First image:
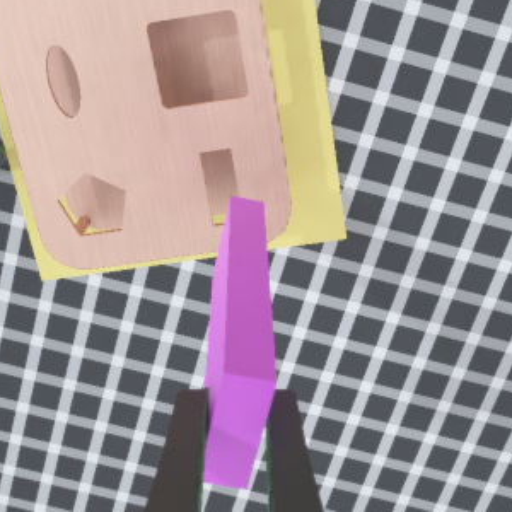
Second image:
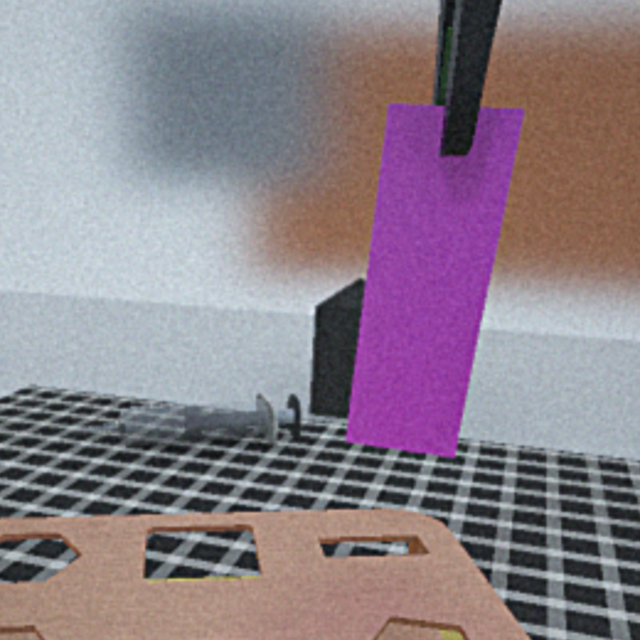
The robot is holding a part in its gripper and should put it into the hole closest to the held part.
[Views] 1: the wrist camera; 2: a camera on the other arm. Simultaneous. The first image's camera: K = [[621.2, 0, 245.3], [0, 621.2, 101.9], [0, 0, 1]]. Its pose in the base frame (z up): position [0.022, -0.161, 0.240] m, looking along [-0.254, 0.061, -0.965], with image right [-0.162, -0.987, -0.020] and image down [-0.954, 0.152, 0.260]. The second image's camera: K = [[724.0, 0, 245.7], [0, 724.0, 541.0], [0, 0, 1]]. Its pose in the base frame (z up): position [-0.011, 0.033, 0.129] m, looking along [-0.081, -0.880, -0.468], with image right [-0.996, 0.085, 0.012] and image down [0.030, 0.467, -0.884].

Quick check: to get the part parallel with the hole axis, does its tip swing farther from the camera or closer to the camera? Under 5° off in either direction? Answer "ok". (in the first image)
ok
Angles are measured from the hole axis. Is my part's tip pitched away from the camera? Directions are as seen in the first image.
No.
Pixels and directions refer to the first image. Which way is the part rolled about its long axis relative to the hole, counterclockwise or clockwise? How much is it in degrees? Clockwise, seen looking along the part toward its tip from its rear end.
Clockwise, 21°
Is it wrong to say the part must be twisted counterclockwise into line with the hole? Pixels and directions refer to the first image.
No
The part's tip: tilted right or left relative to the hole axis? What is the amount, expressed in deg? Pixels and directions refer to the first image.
Left, 2°
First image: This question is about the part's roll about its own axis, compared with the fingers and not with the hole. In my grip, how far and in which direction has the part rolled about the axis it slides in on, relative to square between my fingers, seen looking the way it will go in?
12° clockwise
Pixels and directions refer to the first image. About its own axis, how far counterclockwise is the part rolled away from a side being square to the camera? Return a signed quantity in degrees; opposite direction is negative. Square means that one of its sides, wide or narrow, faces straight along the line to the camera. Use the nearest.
-11
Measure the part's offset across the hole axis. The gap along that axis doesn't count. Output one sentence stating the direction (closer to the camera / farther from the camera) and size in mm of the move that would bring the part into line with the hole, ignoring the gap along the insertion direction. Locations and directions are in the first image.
Move it 5 mm closer to the camera.
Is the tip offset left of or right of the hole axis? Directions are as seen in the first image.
Right
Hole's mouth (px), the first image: [221, 188]
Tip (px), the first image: [238, 237]
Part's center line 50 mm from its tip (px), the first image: [236, 347]
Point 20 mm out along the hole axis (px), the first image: [218, 212]
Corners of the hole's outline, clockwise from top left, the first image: [199, 152], [230, 148], [244, 222], [213, 226]
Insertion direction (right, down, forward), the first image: [0.02, -0.26, 0.97]
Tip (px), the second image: [400, 443]
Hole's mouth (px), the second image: [372, 545]
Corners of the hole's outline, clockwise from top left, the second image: [317, 537], [418, 534], [430, 554], [324, 557]
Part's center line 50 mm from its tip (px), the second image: [435, 234]
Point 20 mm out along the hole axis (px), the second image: [380, 477]
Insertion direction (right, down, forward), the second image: [-0.01, 0.88, 0.47]
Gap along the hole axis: 27 mm
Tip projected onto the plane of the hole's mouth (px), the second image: [390, 535]
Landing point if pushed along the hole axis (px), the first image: [240, 201]
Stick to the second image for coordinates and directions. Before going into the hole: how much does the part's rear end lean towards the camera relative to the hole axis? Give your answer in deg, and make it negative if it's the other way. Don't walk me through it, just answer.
-2
